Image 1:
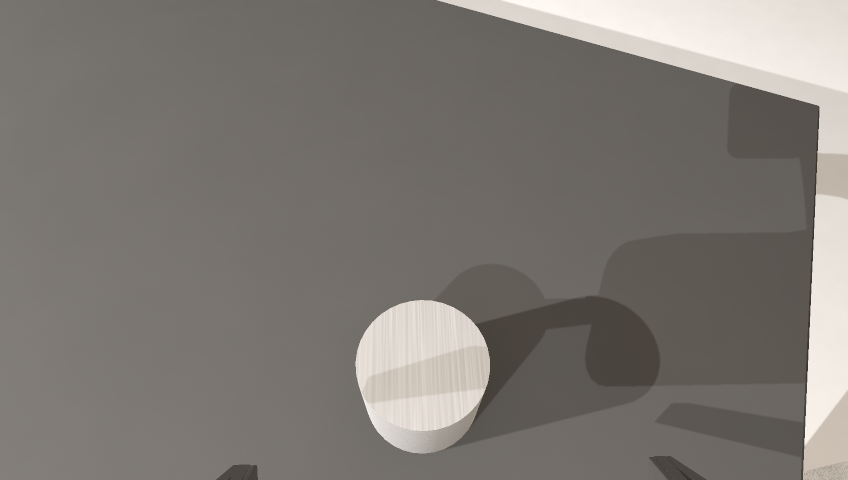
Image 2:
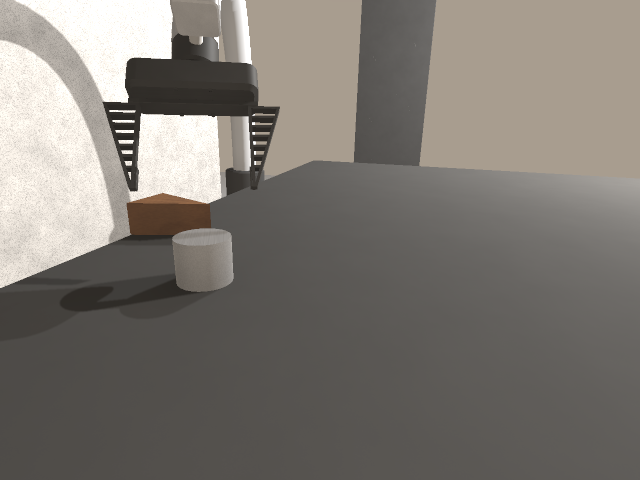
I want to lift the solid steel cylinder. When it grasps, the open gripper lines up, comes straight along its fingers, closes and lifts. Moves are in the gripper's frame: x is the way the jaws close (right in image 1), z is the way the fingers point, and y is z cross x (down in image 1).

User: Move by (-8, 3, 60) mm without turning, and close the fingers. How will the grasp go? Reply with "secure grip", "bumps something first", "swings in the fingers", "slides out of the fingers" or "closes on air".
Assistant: secure grip
